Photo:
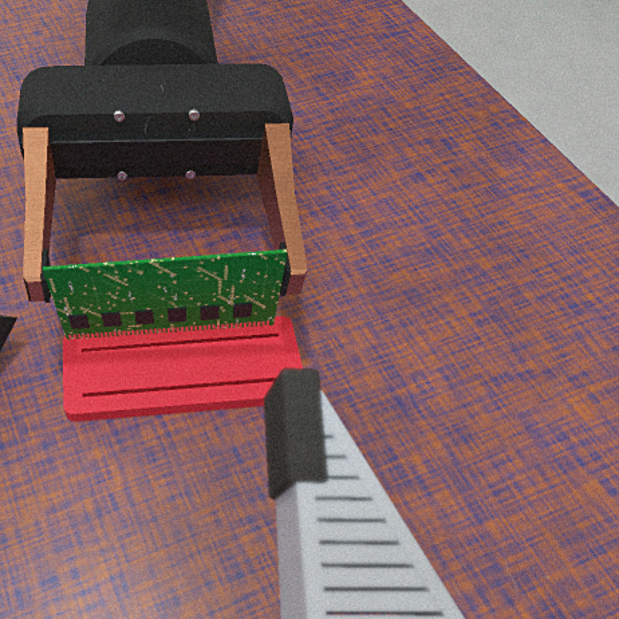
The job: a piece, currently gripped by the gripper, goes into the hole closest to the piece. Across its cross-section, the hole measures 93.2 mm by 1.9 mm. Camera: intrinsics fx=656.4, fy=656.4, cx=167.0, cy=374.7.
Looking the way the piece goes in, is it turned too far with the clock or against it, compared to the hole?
With it
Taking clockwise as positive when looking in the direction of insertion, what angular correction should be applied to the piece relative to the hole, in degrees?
-2°
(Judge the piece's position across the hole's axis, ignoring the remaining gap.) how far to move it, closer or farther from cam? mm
farther, 4 mm
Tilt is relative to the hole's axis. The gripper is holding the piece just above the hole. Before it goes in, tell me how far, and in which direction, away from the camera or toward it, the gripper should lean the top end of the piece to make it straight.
4 degrees, away from the camera
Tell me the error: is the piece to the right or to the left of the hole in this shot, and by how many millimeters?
To the left, 5 millimeters
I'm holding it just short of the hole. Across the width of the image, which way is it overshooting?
To the left.
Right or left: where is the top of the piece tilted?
left
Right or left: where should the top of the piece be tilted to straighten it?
right
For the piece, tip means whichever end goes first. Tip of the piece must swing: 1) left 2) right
1
